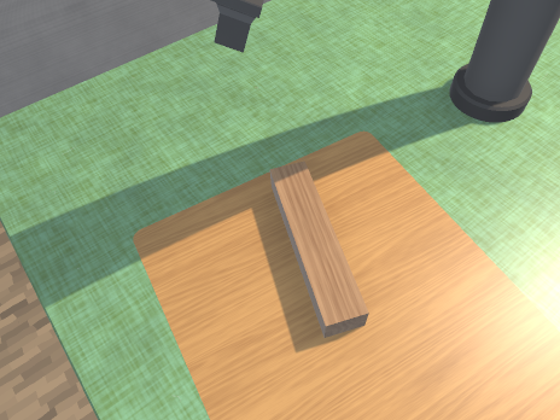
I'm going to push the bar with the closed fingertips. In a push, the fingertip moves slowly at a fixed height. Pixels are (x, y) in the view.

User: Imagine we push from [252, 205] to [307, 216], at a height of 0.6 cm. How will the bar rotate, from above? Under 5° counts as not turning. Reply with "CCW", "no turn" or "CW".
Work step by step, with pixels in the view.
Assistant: In the view, it goes mostly right.
The center of mass is at [313, 241].
The push's line passes above the center of mass.
Pushing right, above the center of mass, turns it clockwise.
Answer: CW
